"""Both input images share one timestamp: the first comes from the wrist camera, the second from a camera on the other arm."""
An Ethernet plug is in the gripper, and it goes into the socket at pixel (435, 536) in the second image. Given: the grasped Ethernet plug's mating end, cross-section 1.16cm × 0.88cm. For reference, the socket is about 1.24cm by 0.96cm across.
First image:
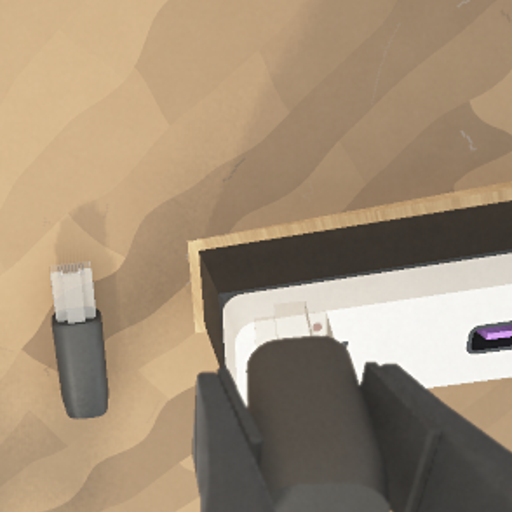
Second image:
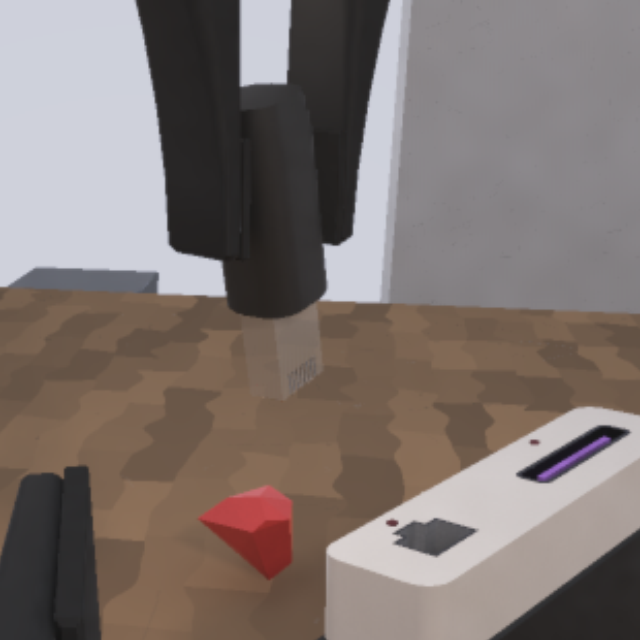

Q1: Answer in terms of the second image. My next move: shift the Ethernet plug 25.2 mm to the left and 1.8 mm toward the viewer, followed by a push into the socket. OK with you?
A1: No. That move goes the wrong way. Tilt the Ethernet plug's tail end 5 degrees to the right and 9 degrees away from the viewer, pivoting on its tip. Roll it 2 degrees clockwise, as seen from its tail end. Shift the Ethernet plug 25.2 mm to the right and 1.8 mm toward the viewer. Then slide it straight in.
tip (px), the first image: (290, 331)
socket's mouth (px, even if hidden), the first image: (316, 362)
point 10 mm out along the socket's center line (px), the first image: (330, 384)
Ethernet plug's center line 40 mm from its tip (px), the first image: (315, 483)
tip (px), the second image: (287, 383)
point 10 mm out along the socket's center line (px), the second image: (438, 481)
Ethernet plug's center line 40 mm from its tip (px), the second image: (259, 144)
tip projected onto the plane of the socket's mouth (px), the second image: (286, 528)
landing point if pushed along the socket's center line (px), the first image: (256, 278)
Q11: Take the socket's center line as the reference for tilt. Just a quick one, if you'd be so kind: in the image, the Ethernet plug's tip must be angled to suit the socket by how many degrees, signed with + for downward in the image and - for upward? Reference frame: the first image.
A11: +2°
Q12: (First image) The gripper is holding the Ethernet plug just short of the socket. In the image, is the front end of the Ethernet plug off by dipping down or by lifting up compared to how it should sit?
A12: up
